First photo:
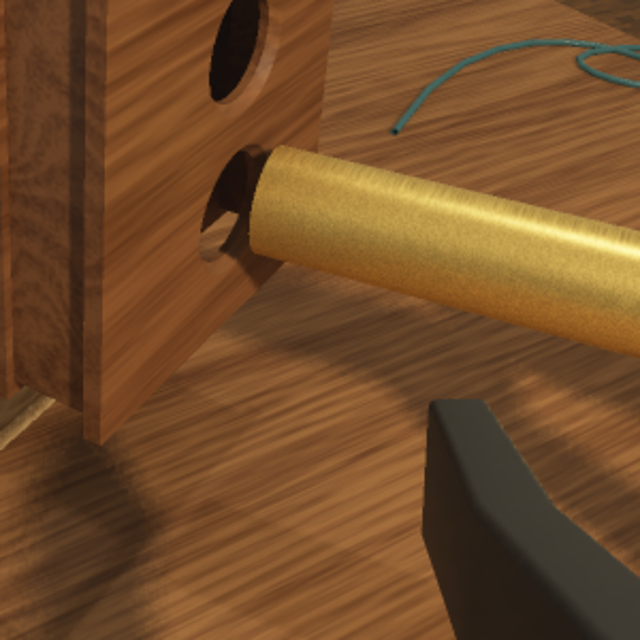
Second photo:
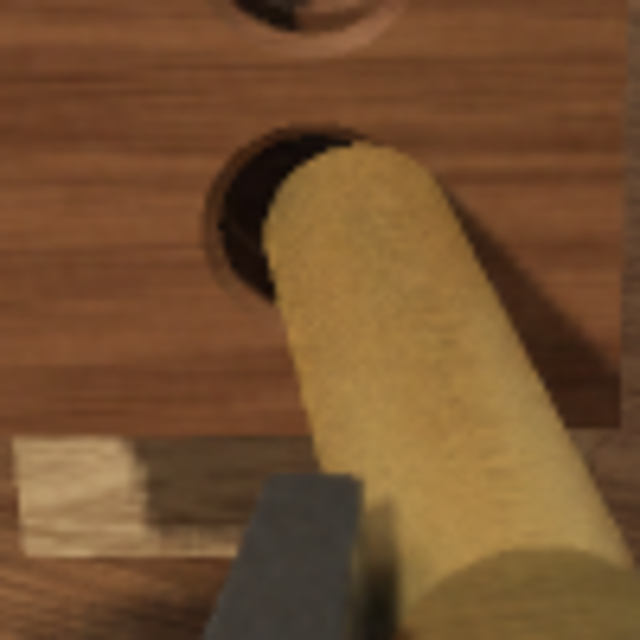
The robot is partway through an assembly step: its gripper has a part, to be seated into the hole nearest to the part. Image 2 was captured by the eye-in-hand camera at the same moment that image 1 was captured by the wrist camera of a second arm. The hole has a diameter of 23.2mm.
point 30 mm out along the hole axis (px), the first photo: (375, 260)

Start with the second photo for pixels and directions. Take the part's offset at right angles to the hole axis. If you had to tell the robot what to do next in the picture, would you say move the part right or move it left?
I'd say move it left.

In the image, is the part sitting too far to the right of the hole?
Yes

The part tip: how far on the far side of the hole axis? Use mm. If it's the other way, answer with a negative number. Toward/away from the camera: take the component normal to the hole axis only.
-1.7

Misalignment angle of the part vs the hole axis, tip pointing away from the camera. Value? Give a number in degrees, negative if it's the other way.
1.2

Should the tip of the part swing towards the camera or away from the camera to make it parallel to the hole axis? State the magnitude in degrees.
1.2° towards
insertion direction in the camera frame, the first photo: [-0.85, -0.28, 0.45]
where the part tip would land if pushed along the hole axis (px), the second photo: (359, 221)
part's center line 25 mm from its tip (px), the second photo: (388, 312)
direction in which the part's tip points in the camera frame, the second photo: [-0.19, -0.23, 0.95]
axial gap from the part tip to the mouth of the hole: 4.7 mm
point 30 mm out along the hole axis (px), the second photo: (307, 329)
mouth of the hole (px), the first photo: (235, 209)
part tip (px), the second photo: (359, 234)
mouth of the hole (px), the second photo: (314, 232)
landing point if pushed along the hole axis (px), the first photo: (249, 192)
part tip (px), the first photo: (269, 199)
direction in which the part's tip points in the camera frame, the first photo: [-0.91, -0.22, 0.35]
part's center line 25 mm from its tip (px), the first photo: (392, 231)

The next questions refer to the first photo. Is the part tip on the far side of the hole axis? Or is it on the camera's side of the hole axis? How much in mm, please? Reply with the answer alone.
3.7 mm to the far side
